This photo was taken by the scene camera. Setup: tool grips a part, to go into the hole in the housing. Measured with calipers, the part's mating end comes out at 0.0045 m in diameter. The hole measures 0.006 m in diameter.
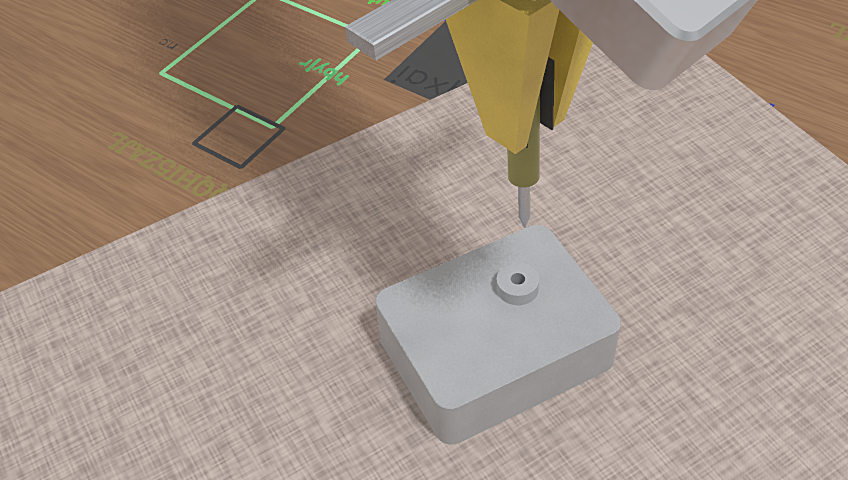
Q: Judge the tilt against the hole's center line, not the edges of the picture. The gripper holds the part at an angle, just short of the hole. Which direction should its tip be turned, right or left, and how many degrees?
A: Left, 3 degrees
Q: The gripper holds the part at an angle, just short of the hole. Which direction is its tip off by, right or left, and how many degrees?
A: Right, 3 degrees
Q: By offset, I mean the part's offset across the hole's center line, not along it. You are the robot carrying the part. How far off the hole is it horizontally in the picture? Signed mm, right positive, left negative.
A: +1.6 mm
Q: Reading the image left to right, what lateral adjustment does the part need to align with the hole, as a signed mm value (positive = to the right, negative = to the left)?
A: -1.6 mm
